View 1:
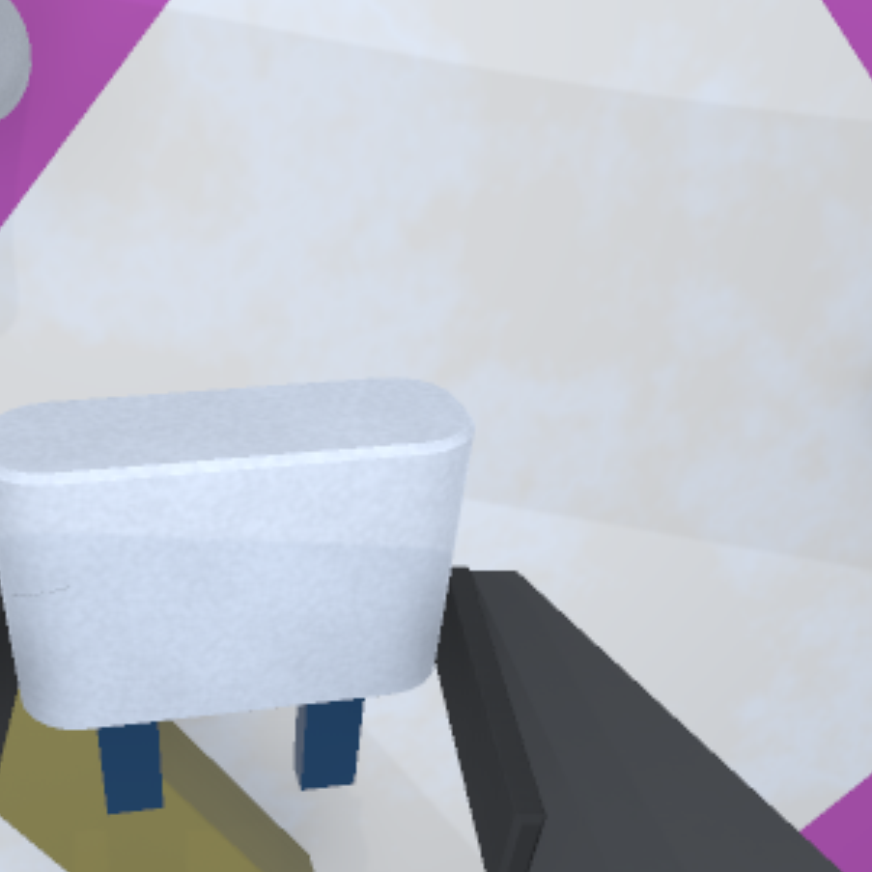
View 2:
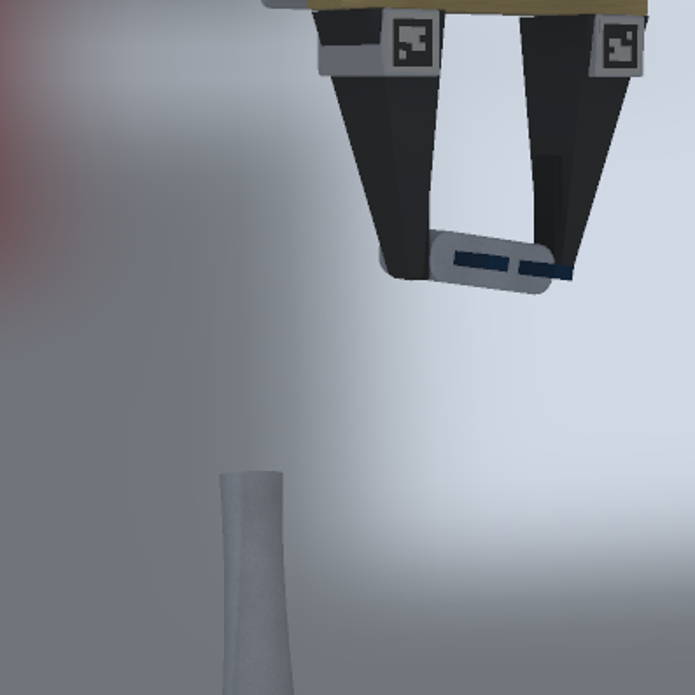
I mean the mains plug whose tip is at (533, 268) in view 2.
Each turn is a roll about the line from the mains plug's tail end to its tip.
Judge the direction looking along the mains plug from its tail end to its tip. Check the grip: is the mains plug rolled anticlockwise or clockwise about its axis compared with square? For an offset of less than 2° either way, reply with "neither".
Anticlockwise

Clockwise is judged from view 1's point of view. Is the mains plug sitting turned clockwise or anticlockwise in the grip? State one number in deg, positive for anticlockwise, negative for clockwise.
+9
